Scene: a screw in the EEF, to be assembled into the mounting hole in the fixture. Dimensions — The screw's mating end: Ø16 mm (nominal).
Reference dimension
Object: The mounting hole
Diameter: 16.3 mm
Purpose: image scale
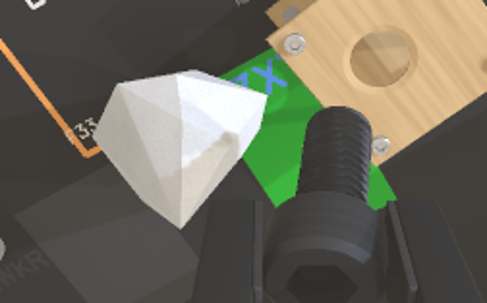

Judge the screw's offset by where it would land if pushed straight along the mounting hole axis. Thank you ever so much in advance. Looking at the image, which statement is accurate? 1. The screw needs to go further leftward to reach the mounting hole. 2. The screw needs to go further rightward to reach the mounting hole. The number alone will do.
2
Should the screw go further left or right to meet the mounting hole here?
right
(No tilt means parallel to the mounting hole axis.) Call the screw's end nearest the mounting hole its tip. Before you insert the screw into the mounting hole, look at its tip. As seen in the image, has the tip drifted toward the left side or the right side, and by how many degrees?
The right side, 12 degrees
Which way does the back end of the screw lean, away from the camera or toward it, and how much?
Away from the camera, 10 degrees.
